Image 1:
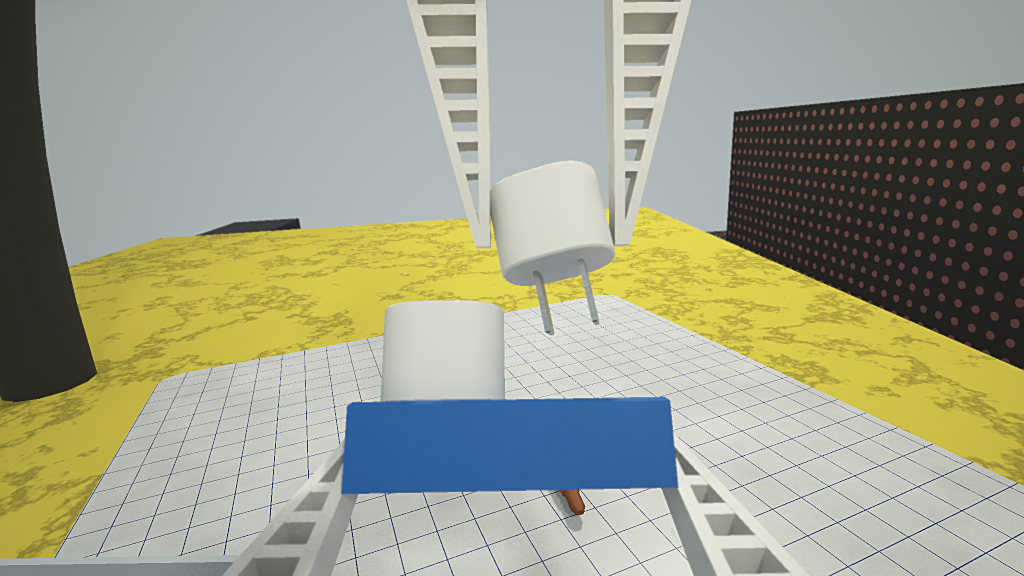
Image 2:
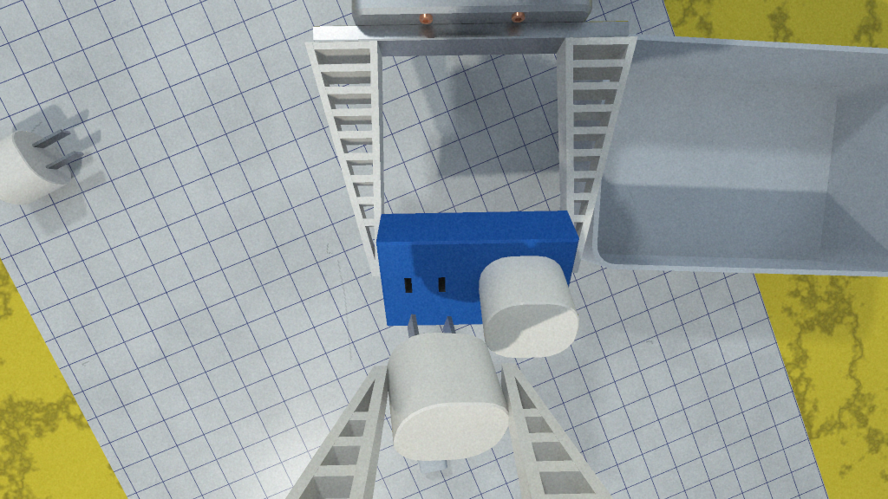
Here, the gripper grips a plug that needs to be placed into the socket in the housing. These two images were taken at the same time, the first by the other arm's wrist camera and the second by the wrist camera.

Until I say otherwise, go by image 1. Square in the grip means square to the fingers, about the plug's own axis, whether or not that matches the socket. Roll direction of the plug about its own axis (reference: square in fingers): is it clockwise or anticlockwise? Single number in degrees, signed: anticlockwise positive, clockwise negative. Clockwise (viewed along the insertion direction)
-15.7
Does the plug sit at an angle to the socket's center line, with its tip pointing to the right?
Yes
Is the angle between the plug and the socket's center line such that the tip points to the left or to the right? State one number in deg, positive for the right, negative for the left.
9.5
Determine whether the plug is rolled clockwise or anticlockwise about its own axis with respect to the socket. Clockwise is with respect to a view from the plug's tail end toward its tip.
Clockwise
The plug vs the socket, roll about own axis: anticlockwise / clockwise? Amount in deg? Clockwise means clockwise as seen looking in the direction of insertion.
Clockwise, 15.7°
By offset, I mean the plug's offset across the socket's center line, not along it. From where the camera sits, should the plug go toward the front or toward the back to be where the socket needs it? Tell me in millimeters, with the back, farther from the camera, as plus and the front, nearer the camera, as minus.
+1 mm
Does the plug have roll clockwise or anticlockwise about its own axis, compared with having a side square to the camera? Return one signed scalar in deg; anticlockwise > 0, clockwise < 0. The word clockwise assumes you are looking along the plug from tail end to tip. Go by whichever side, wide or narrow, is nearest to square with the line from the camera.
-6.6
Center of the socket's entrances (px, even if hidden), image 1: (583, 402)
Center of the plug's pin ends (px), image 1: (573, 328)
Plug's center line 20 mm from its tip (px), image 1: (557, 259)
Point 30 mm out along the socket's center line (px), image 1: (577, 290)
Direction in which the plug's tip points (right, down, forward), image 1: [0.18, 0.95, -0.27]
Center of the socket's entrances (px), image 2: (425, 285)
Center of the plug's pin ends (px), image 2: (429, 321)
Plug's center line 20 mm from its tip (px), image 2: (439, 368)
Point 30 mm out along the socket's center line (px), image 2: (423, 347)
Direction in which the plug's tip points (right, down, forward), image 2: [-0.18, -0.60, 0.78]
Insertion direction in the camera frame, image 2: [-0.01, -0.61, 0.79]
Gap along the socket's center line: 19 mm
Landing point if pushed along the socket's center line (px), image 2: (429, 283)
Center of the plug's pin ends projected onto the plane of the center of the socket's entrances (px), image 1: (576, 402)
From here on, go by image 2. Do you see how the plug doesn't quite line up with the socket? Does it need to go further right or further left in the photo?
It needs to go further left.
